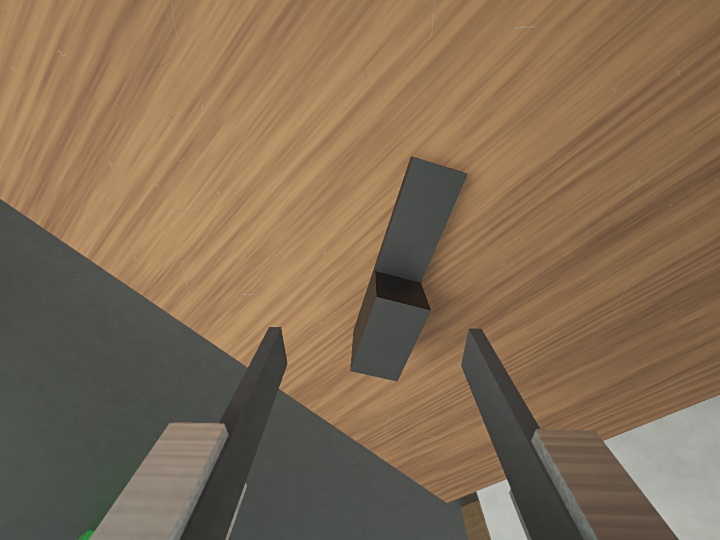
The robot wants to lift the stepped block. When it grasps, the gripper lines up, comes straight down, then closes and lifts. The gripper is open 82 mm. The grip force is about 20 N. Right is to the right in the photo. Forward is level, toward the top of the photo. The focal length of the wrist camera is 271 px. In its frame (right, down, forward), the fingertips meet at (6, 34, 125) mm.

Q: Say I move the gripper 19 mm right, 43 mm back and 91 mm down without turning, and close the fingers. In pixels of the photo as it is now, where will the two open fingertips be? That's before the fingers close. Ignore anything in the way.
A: (344, 309) and (443, 310)

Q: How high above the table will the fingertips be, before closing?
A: 31 mm

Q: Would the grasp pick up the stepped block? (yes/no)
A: yes

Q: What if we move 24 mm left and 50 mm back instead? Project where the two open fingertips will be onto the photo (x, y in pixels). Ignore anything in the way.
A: (253, 413) and (403, 416)

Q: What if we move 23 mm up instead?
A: (269, 383) and (482, 386)

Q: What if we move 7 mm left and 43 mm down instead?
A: (293, 295) and (428, 295)

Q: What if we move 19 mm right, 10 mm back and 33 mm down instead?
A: (334, 320) and (475, 321)
